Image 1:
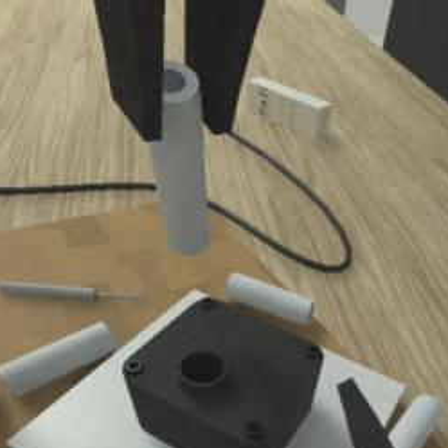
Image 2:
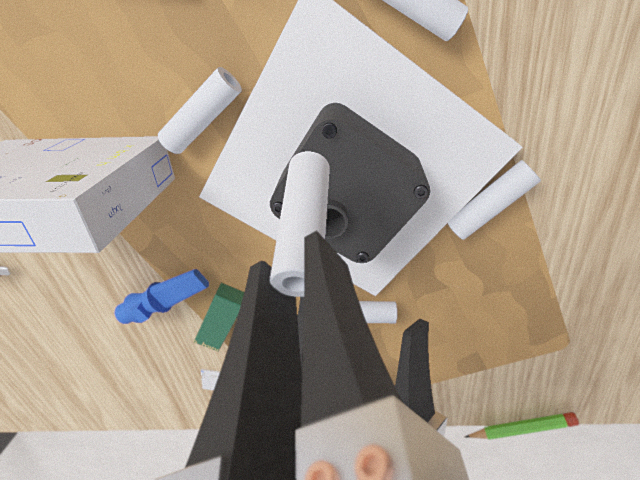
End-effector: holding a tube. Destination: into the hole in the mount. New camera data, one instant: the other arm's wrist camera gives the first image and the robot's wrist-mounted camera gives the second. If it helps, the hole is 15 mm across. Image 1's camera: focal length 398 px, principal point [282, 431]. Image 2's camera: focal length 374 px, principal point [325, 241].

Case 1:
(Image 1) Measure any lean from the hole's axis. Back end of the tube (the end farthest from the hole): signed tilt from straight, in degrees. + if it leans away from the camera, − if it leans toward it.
-19°

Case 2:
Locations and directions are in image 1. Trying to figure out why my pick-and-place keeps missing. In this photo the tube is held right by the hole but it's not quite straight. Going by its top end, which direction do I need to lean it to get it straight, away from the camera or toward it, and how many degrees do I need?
Away from the camera, 19°

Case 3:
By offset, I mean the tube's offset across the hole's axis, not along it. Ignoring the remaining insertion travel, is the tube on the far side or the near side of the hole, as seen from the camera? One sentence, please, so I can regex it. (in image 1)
It is on the far side.

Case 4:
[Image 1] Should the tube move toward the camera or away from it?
toward
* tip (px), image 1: [187, 238]
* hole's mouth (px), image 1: [202, 366]
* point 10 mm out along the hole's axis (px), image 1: [200, 344]
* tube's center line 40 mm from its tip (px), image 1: [172, 116]
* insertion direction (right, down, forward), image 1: [-0.10, 0.57, 0.81]
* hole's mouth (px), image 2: [328, 222]
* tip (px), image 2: [309, 167]
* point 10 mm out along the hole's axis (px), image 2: [327, 234]
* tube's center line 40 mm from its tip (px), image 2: [298, 260]
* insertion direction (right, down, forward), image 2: [0.07, -0.54, 0.84]
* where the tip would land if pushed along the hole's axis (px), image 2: [316, 145]
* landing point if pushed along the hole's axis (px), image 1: [193, 298]
